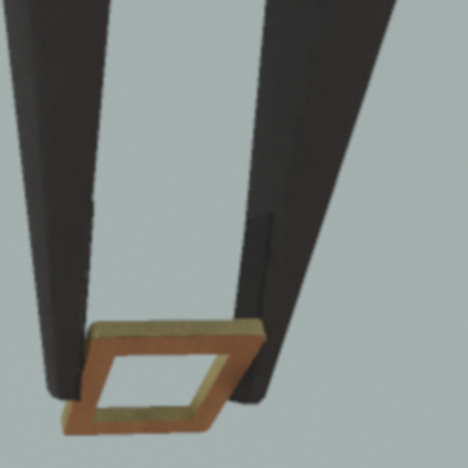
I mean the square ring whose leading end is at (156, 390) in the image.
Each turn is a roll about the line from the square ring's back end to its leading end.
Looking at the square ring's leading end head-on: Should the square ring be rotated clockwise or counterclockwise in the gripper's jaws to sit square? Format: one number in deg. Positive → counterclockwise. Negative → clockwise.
-4
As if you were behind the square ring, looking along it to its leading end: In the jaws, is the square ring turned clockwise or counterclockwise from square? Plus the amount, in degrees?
clockwise, 4 deg
